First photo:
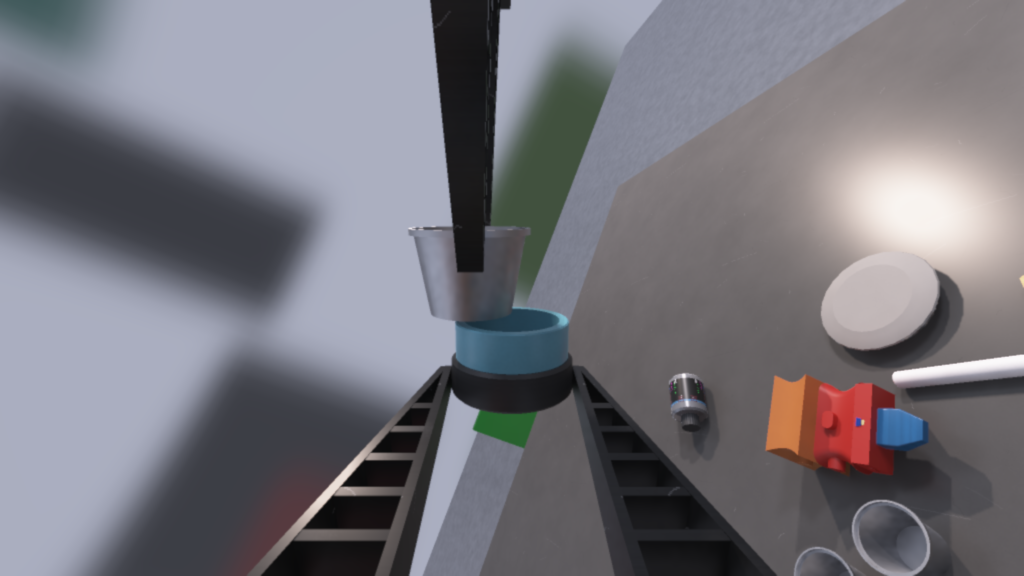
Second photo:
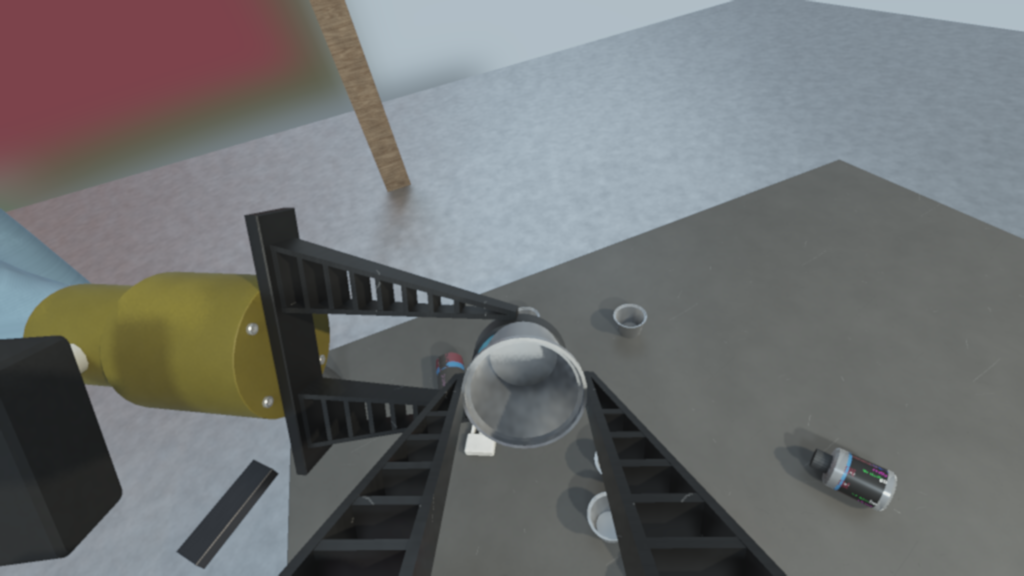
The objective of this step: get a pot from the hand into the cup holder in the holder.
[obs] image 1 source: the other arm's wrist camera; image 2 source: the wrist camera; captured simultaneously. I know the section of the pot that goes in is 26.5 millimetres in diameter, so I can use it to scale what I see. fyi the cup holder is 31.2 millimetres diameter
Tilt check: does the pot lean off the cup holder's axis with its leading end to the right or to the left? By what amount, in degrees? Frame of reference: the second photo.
0.0 deg
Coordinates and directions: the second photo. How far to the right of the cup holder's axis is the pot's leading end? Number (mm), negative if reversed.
1.3
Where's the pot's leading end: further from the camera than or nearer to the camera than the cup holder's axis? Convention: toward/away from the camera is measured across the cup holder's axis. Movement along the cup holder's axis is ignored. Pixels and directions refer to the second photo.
Nearer
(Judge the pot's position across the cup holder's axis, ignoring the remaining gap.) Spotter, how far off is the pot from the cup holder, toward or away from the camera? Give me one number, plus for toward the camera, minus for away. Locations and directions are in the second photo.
+13.3 mm
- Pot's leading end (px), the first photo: [471, 311]
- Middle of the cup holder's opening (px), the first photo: [511, 318]
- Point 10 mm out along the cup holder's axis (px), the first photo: [511, 288]
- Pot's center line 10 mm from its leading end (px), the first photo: [471, 281]
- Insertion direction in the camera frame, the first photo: [0.00, 0.98, 0.17]
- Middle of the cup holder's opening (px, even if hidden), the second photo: [520, 384]
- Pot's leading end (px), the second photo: [523, 355]
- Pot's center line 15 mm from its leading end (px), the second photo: [523, 375]
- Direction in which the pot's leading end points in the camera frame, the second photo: [0.02, -0.30, 0.95]
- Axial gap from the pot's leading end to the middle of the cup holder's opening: 2.2 mm
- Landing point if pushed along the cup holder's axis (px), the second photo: [523, 352]
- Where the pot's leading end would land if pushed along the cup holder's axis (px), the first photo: [471, 318]
